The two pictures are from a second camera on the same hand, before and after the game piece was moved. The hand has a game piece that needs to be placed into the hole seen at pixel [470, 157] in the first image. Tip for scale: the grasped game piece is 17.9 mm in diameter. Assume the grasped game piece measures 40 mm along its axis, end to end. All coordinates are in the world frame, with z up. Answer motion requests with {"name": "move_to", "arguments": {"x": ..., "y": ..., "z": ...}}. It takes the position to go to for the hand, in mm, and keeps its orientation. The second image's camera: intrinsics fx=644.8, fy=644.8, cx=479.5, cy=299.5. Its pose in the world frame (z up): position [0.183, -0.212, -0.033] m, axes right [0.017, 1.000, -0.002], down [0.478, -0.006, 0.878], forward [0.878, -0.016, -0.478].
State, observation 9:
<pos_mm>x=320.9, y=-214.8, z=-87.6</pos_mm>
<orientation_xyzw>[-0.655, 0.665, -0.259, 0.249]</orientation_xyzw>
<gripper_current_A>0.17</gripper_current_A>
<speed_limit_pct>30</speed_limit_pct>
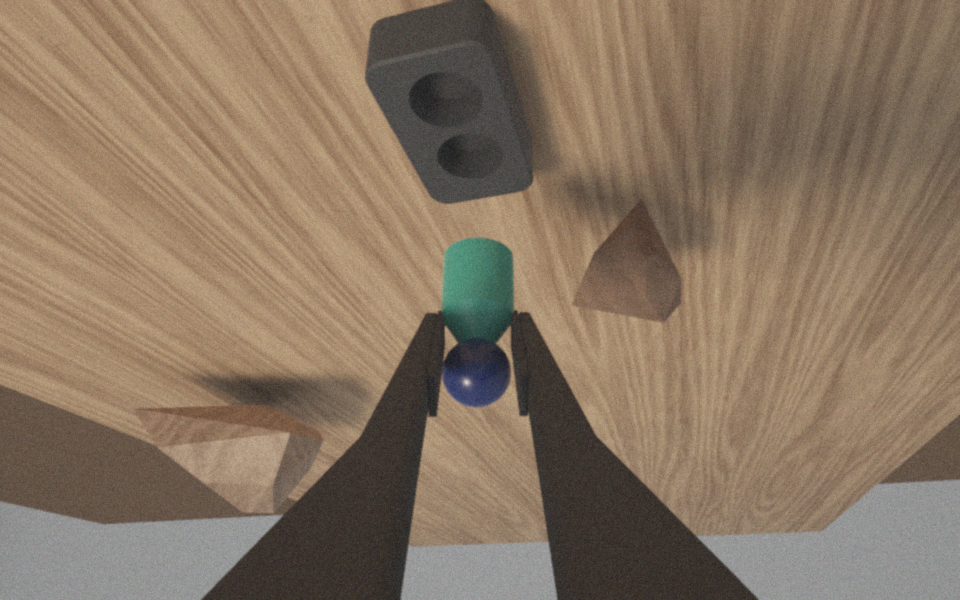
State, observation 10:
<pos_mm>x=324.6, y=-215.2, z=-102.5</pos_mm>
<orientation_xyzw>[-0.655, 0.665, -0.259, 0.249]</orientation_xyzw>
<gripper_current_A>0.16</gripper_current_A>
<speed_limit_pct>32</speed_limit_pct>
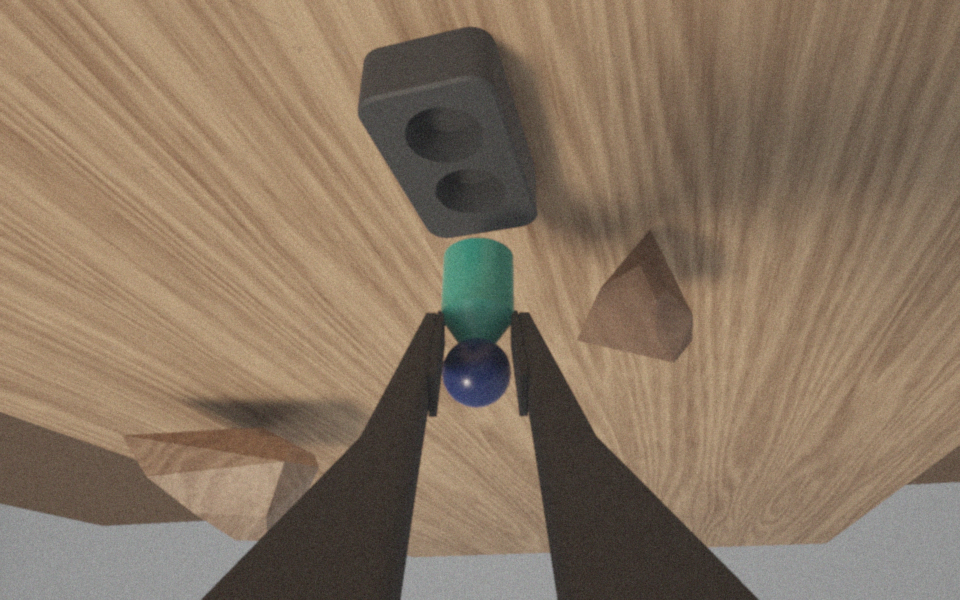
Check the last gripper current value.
0.16 A
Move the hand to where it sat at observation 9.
{"name": "move_to", "arguments": {"x": 320.9, "y": -214.8, "z": -87.6}}
